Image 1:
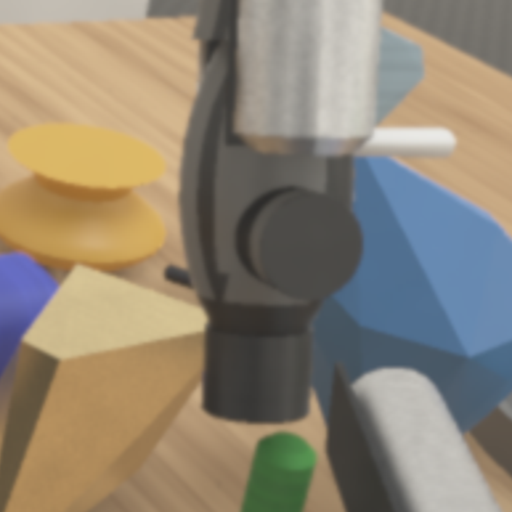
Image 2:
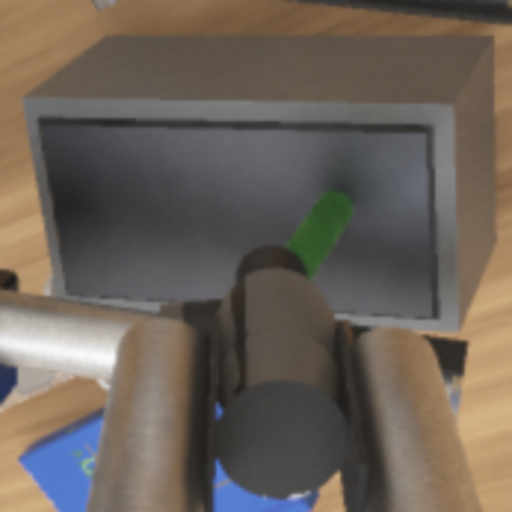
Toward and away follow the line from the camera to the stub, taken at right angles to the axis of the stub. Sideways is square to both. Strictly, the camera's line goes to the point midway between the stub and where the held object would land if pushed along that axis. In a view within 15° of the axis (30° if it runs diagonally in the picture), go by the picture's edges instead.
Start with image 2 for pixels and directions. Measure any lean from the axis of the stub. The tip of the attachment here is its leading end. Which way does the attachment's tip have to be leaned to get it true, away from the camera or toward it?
Toward

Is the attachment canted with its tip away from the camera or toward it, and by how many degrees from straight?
Tip away from the camera, 14°

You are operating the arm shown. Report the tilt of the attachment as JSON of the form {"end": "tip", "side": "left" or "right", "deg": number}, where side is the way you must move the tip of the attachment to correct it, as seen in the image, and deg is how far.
{"end": "tip", "side": "right", "deg": 13}

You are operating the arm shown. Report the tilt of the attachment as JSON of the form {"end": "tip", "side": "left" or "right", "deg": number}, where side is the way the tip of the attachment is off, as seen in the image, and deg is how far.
{"end": "tip", "side": "left", "deg": 13}

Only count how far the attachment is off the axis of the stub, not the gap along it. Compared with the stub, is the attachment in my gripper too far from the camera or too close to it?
It's too close to the camera.

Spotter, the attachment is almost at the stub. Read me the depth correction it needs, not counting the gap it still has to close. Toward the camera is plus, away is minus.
-3.7 mm

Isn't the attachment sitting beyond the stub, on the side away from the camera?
No
